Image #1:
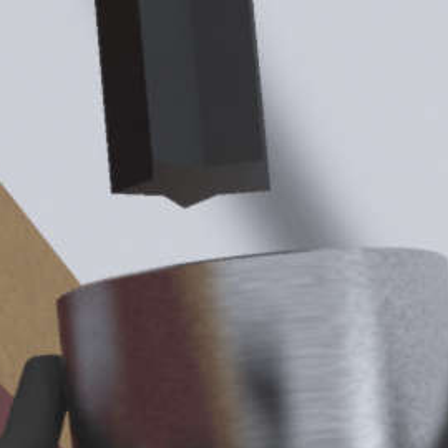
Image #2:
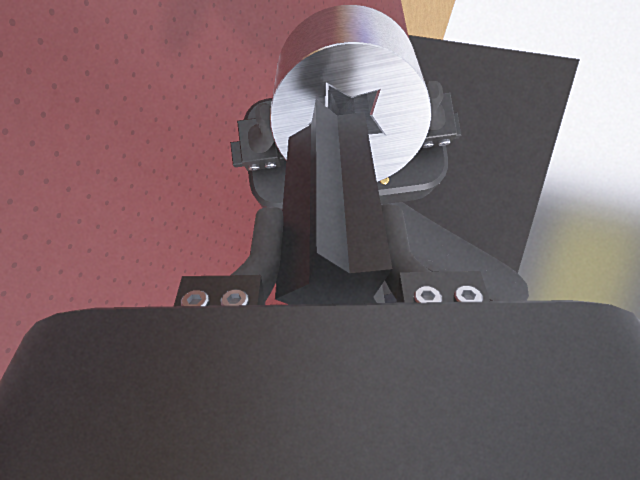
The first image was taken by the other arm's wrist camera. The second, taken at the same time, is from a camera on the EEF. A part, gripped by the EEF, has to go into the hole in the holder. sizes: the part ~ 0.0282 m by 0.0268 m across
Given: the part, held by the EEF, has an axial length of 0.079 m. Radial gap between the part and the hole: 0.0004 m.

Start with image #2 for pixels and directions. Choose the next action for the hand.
Swing the part's tail end 3° to the far side, pivoting on its tip. Roll it 10° counterclockwise, as seen from its tail end. Shift the part 6.9 mm right and 4.4 mm to the far side. Then push it straight in.
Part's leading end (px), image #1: [196, 184]
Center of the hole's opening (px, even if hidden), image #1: [247, 286]
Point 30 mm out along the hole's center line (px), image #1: [228, 103]
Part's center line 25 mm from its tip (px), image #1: [183, 39]
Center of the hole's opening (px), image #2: [347, 119]
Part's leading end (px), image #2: [330, 136]
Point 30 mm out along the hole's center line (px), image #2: [351, 163]
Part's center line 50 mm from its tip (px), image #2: [334, 221]
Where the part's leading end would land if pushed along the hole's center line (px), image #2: [329, 110]
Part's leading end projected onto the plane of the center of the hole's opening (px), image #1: [208, 293]
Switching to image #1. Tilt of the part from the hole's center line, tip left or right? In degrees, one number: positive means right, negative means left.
-1
